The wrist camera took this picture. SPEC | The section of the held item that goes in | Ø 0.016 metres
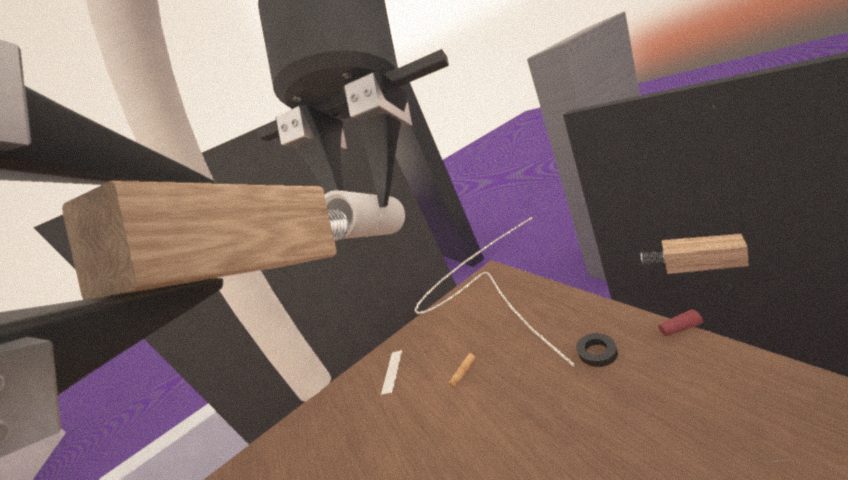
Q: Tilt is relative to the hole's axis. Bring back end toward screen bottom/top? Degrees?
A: Toward screen top, 2°
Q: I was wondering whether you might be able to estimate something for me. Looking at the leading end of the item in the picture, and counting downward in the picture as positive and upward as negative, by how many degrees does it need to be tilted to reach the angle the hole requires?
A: +2°
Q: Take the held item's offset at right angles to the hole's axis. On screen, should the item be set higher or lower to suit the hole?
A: higher
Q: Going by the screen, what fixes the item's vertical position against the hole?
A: Bring it higher
